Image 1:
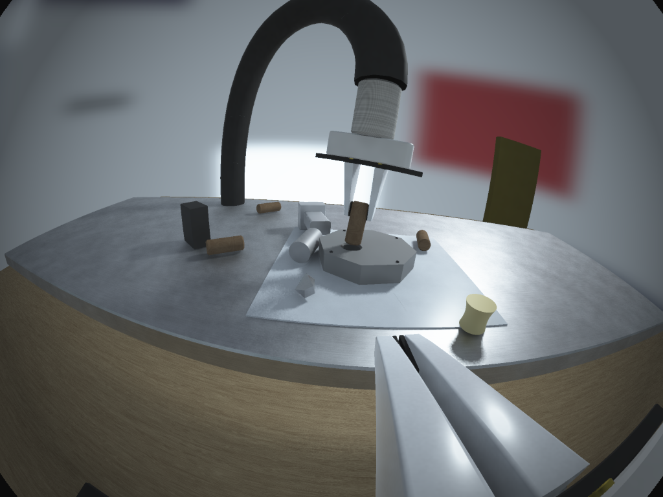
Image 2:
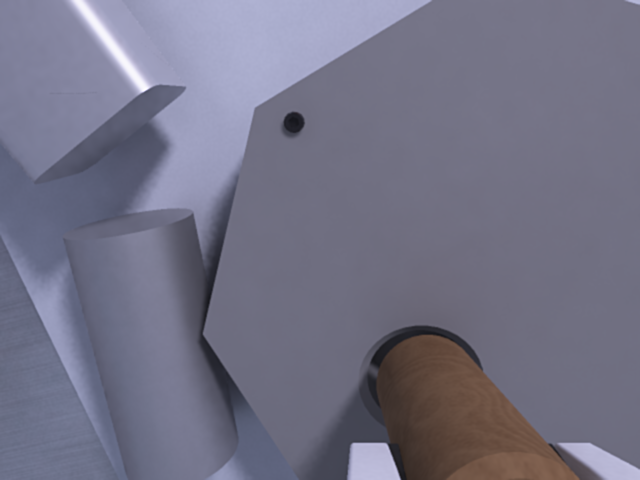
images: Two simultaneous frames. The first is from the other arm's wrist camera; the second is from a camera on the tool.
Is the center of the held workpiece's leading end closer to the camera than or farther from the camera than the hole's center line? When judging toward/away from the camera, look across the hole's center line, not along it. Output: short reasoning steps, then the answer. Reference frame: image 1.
Image 1: tip at (352, 243), hole at (351, 246)
Image 2: tip at (424, 380), hole at (420, 382)
Let g be the gap along the axis, d the offset away from image 1's camera, and s the offset to the right in image 1
s ≈ 1.0 mm
In image 1 it looks 3.9 mm out along the axis: 0.93 g + 0.37 d = 3.9
In image 2 it looks -0.3 mm out along the axis: 0.51 g - 0.86 d - 0.01 s = -0.3
Solving: g = 3.3 mm, d = 2.3 mm
So: Farther
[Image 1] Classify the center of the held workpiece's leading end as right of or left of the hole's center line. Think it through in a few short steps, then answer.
Tip at (352, 243), hole at (351, 246)
Gap along the axis ≈ 3.3 mm
Pushed straight in, it lands at (352, 246)
Its miss has a component of 0.8 px right
Scale that way ≈ 0.79 px/mm
Offset = 0.8 / 0.79 = 1.0 mm
So: Right
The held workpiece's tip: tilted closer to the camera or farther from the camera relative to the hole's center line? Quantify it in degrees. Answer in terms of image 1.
Closer, 9°
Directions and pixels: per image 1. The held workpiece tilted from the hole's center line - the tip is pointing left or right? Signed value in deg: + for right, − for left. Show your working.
Tip at (352, 243)
50 mm back along its center line: (360, 204)
If it were straight, that would be at (356, 205)
The difference has a component of 4.5 px right
At about 0.82 px/mm, that's 4.5 / 0.82 = 5.5 mm
Its back end leans asin(5.5 / 50) = 6° that way, so its tip points left
So: -6
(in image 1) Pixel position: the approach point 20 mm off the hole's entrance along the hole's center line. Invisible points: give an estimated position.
(352, 231)
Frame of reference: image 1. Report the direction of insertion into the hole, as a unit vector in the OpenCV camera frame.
[-0.07, 0.93, 0.37]
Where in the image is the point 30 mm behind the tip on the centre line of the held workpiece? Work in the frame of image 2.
(461, 449)
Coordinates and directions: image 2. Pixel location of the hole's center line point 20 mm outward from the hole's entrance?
(432, 439)
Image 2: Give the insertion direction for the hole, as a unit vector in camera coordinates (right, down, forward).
[0.07, -0.26, 0.96]
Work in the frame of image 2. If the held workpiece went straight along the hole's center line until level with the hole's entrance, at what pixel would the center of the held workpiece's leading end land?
(423, 373)
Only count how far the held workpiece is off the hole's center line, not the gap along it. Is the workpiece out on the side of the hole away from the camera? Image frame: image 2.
No
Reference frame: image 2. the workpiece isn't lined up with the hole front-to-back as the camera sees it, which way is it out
forward, toward the camera
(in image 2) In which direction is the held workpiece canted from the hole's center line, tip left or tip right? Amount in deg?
Left, 6°
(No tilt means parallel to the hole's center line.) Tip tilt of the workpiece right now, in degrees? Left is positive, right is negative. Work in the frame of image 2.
+6°
